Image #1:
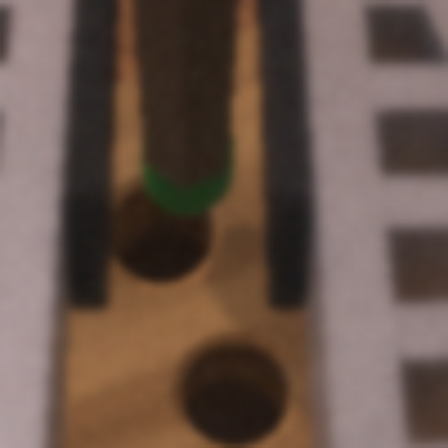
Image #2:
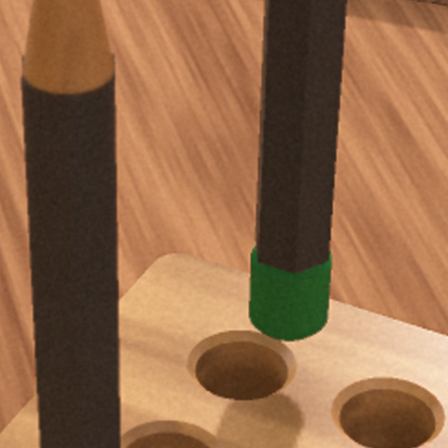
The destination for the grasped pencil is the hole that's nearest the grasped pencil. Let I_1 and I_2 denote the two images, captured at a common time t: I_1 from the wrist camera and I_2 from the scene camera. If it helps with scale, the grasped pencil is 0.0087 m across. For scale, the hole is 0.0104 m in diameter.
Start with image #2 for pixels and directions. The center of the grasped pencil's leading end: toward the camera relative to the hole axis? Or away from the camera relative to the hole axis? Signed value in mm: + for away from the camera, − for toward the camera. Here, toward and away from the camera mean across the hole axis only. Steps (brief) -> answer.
Image #2: leading end at [287, 322], hole at [241, 364]
Image #1: leading end at [187, 173], hole at [161, 230]
Let g be the gap along the axis, d the offset away from image #2's camera, and s the offset to the right in image #2
s ≈ 4.9 mm
In image #2 it looks 4.8 mm out along the axis: 0.77 g + 0.64 d - 0.01 s = 4.8
In image #1 it looks 2.8 mm across the axis (right is positive): -0.7 d + 0.71 s = 2.8
Solving: g = 5.5 mm, d = 1.0 mm
Answer: 1.0
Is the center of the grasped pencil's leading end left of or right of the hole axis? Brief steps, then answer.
Leading end at [287, 322], hole at [241, 364]
Gap along the axis ≈ 5.6 mm
Pushed straight in, it lands at [285, 361]
Its miss has a component of 43.7 px right
Scale that way ≈ 8.97 px/mm
Offset = 43.7 / 8.97 = 4.9 mm
Answer: Right
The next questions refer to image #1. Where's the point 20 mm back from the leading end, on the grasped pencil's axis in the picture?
[187, 112]
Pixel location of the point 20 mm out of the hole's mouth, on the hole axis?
[158, 176]
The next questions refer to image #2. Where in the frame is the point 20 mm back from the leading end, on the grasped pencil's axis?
[296, 169]
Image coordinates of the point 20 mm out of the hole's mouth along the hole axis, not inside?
[247, 217]
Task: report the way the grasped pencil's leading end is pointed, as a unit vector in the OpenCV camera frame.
[0.01, 0.77, 0.64]
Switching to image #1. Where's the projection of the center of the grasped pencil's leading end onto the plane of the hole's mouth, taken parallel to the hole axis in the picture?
[187, 188]
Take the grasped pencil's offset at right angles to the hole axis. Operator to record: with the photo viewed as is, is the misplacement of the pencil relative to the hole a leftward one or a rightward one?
Rightward
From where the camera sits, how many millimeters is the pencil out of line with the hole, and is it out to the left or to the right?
2.6 mm, to the right
